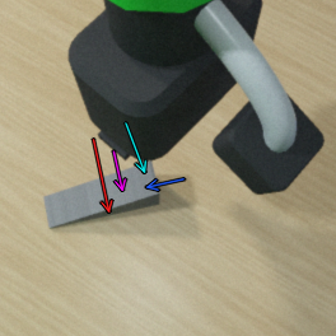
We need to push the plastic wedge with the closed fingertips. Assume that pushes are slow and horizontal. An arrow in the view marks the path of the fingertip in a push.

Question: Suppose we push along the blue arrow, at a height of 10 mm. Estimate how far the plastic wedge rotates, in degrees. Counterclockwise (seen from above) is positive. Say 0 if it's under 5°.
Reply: 0
